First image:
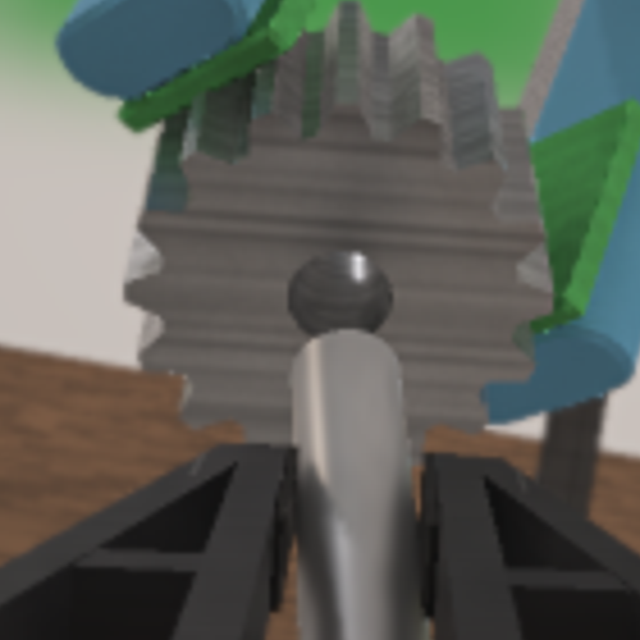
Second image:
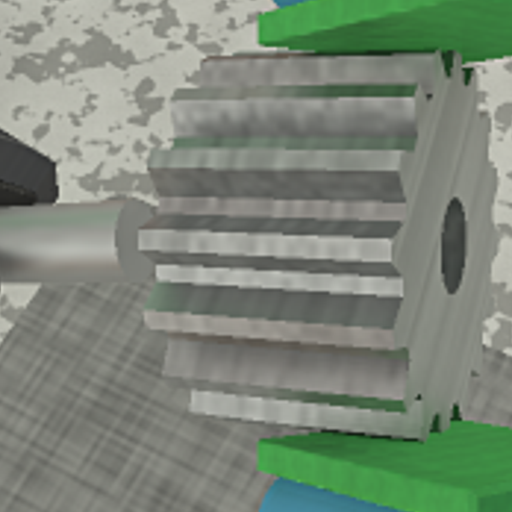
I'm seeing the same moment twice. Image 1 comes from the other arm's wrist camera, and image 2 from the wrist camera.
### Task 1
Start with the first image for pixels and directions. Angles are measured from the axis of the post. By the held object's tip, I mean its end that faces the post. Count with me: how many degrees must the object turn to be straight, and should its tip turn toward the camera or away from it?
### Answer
3 degrees, away from the camera.
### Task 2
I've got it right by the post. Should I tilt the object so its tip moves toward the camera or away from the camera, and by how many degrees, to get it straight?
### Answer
Tip away from the camera, 3°
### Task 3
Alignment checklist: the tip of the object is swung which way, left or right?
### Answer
left
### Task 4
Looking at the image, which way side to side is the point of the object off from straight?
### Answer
Left
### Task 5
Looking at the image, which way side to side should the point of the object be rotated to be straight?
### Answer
Right
